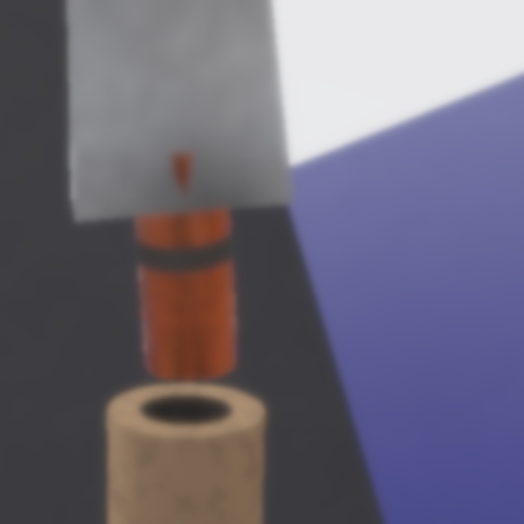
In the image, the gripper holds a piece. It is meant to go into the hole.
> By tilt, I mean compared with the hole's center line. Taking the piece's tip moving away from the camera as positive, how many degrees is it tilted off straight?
3.1°
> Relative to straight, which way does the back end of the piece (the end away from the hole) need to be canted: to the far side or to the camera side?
Far side
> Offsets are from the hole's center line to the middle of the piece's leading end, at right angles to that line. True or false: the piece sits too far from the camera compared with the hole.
False
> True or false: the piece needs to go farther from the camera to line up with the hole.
True
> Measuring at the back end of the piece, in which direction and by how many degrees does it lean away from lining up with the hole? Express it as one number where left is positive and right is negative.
+4.0°
